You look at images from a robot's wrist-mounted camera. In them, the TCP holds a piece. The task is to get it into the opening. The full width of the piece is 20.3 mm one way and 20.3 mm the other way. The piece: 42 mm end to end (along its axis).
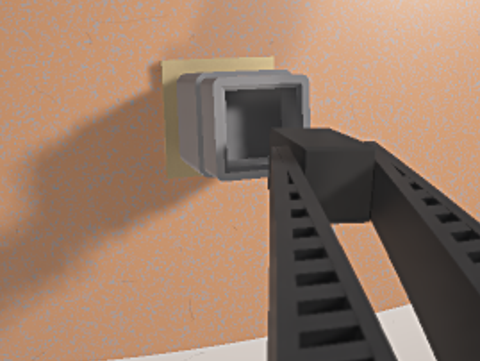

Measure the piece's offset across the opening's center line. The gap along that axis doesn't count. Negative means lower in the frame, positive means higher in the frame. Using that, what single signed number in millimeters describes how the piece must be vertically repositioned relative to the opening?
+6.5 mm

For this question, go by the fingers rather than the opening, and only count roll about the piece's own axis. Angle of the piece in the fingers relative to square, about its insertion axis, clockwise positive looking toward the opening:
+3°

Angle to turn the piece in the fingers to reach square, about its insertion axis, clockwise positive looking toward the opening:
-3°

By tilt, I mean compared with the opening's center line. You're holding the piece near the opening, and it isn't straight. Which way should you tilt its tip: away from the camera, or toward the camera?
toward

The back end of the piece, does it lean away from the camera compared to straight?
No

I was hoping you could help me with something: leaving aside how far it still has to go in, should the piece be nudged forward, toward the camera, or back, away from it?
forward

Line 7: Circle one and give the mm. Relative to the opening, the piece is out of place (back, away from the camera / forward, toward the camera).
Back, away from the camera, 11.2 mm

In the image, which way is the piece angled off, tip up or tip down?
Tip up

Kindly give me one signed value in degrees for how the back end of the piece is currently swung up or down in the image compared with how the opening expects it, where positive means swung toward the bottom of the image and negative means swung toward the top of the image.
+4°

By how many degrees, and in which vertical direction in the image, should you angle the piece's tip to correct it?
4° down

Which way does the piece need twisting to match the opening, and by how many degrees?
Counterclockwise, 3°

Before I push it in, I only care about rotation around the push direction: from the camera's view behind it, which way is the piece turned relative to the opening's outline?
Clockwise

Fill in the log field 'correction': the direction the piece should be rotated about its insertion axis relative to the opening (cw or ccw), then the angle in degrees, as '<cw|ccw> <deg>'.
ccw 3
